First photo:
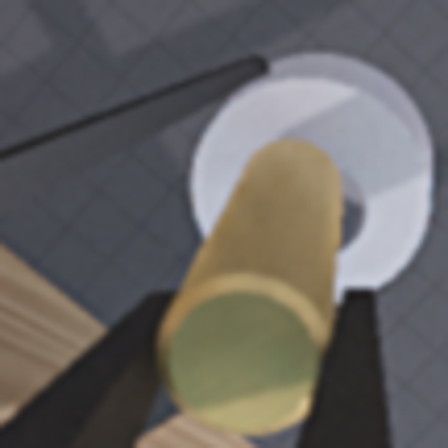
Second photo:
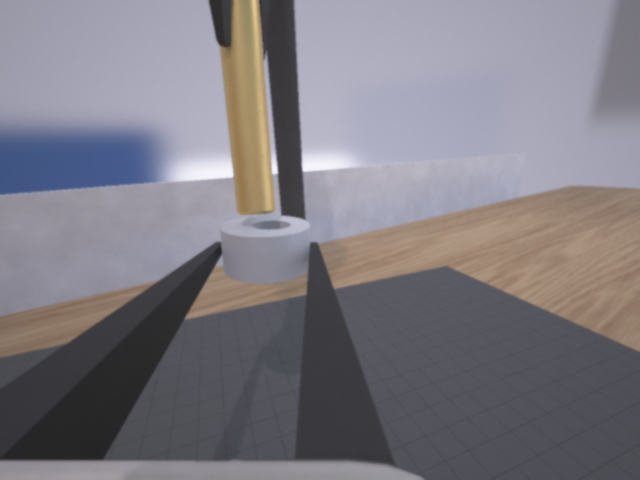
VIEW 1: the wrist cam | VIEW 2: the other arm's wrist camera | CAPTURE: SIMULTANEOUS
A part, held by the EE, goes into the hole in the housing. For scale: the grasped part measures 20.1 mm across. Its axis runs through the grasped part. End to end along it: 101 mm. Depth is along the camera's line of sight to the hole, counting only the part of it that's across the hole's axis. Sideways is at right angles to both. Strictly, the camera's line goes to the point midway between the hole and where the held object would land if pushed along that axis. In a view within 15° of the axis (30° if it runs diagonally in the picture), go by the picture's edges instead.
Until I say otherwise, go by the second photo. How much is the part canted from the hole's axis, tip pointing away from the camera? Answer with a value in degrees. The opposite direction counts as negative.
-7.2

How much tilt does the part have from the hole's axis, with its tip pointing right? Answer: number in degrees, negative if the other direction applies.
2.2

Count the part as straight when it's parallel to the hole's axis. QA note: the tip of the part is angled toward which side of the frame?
Right
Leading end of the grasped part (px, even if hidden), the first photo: (291, 188)
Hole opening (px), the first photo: (315, 209)
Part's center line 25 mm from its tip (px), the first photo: (283, 216)
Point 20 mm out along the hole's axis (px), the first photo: (304, 243)
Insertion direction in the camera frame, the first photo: [-0.03, -0.38, 0.92]
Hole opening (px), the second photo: (271, 224)
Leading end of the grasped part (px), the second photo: (256, 213)
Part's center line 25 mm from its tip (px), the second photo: (252, 164)
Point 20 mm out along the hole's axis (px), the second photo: (269, 187)
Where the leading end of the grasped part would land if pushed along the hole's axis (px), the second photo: (257, 224)
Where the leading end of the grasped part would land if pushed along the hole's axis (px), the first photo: (295, 178)

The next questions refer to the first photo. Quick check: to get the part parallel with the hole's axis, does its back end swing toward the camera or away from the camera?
Away
